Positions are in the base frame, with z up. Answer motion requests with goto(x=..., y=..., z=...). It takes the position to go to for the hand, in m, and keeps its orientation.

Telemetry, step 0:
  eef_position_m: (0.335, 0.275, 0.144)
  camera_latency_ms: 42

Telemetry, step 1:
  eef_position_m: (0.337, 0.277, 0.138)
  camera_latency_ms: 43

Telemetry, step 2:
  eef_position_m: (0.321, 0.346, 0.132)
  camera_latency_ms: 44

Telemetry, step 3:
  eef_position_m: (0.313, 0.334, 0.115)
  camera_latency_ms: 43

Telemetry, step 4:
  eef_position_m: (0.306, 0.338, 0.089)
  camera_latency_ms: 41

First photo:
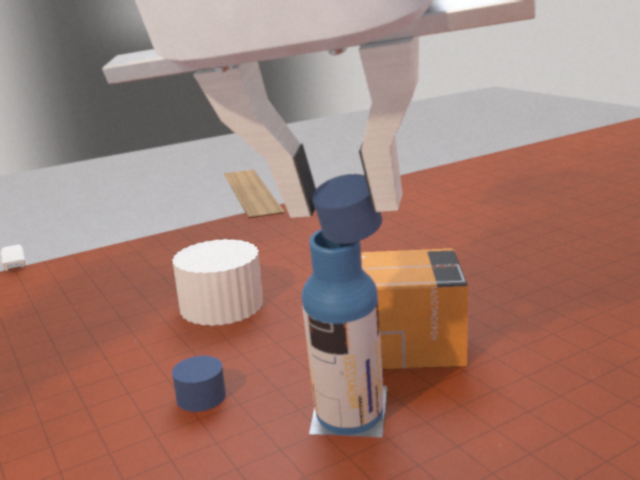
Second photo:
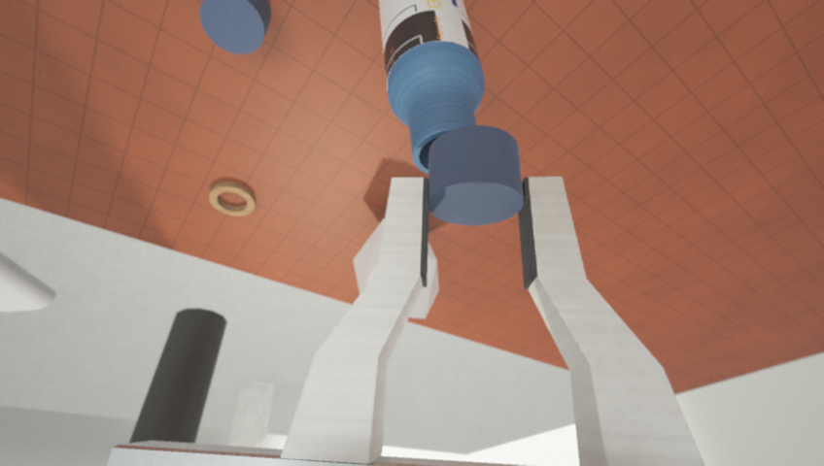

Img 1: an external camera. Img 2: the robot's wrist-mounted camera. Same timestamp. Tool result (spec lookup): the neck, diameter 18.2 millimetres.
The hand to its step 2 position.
goto(x=0.321, y=0.346, z=0.132)
